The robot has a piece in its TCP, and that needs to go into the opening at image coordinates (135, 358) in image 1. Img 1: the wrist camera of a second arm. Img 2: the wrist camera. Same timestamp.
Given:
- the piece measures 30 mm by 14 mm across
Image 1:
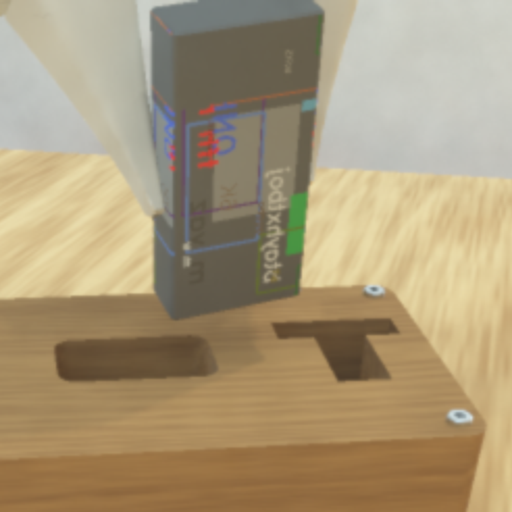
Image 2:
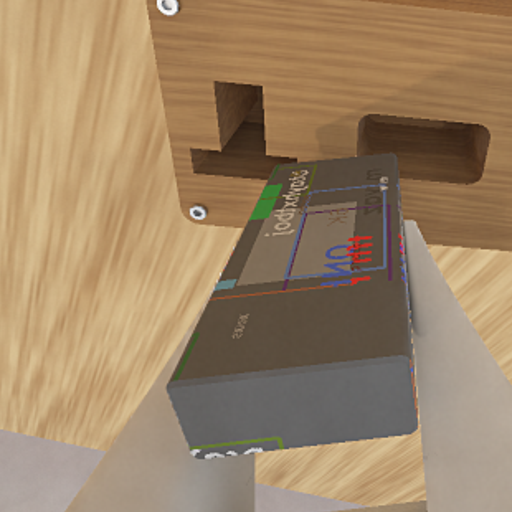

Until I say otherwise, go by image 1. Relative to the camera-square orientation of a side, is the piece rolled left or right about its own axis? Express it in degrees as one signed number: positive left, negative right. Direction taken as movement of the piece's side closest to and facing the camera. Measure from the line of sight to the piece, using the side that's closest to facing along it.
-22
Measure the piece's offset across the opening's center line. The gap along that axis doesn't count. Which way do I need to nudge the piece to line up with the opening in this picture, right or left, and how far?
Left, 19.4 mm
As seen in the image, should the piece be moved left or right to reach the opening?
Left
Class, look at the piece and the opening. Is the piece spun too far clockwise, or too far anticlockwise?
anticlockwise
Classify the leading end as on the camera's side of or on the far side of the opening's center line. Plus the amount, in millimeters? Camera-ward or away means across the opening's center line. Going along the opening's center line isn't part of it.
far side, 7.5 mm
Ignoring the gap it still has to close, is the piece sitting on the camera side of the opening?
No
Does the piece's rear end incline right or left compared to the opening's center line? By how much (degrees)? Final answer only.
left, 2°
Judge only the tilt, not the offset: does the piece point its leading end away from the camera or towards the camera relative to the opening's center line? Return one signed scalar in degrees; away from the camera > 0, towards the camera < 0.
8
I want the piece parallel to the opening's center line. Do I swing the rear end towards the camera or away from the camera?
away
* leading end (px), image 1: (226, 292)
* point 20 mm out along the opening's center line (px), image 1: (137, 274)
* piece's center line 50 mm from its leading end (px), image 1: (234, 69)
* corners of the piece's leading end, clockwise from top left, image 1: (154, 289), (275, 266), (298, 295), (173, 321)
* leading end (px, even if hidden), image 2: (339, 183)
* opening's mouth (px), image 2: (422, 150)
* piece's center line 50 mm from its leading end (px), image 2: (310, 341)
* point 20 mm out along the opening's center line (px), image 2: (422, 194)
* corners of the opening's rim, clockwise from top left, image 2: (358, 112), (493, 125), (480, 185), (355, 174)
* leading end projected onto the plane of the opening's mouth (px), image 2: (346, 155)
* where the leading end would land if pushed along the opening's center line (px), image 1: (222, 346)
